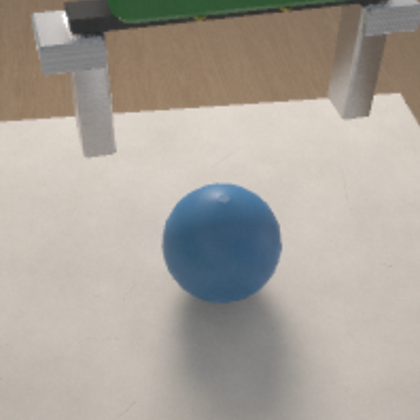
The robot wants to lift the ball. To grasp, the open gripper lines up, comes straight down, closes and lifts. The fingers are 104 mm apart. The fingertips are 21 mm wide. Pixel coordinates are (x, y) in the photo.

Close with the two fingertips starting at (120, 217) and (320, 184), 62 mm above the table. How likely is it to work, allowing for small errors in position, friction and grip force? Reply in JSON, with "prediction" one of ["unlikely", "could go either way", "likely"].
{"prediction": "unlikely"}
